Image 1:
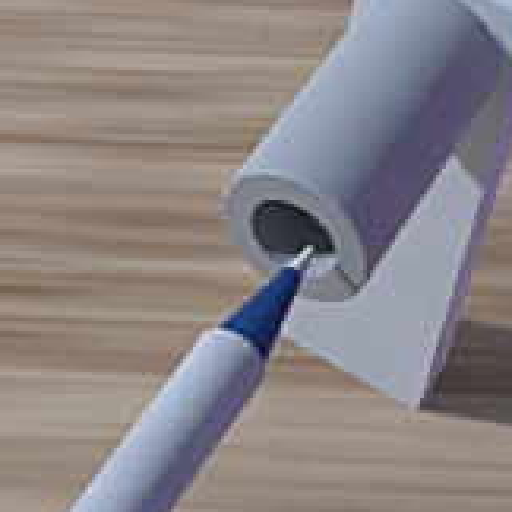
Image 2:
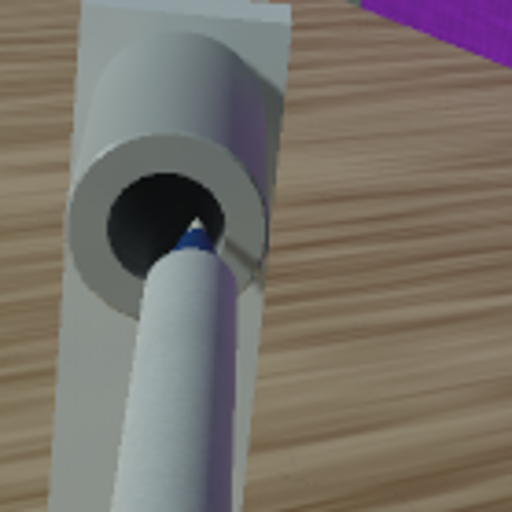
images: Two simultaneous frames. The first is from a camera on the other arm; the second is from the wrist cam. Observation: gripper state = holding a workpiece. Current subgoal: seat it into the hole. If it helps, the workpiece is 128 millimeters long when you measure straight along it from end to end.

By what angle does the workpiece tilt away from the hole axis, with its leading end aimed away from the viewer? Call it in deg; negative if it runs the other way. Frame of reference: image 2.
-0.1
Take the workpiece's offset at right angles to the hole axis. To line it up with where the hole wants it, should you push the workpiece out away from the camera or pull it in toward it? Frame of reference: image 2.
Push out
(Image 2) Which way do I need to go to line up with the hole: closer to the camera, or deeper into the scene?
Deeper into the scene.
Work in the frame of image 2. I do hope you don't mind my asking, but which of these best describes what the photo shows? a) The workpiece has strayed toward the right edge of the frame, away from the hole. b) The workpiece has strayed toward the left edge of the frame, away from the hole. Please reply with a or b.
a
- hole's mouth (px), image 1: [292, 238]
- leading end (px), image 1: [311, 249]
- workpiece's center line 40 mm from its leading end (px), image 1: [158, 460]
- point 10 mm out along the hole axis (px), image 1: [257, 286]
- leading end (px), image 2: [197, 223]
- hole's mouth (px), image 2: [166, 229]
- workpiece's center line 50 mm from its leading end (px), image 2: [180, 408]
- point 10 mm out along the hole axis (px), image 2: [163, 260]
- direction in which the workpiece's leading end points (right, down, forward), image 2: [-0.01, -0.38, 0.93]
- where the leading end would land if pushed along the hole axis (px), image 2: [197, 220]
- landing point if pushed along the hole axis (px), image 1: [315, 243]
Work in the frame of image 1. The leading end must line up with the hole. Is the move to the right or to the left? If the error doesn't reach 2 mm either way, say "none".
left
